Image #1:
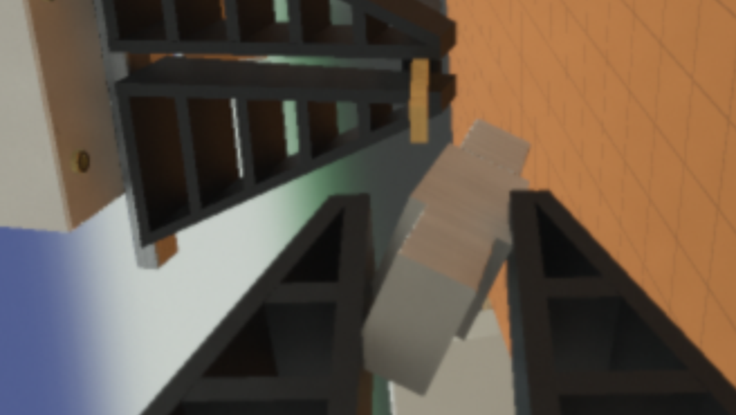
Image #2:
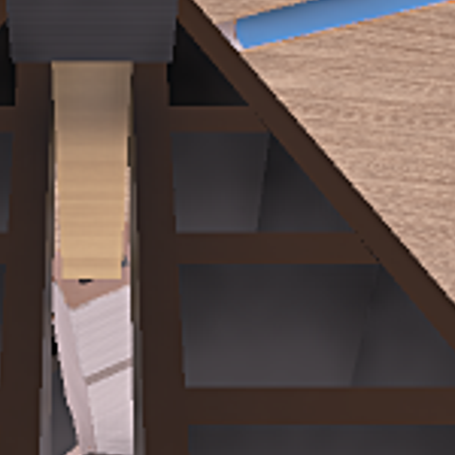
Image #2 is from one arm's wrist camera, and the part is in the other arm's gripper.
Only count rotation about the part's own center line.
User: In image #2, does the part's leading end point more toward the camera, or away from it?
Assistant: toward
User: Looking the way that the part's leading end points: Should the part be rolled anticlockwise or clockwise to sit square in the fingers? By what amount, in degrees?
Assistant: anticlockwise, 25 deg
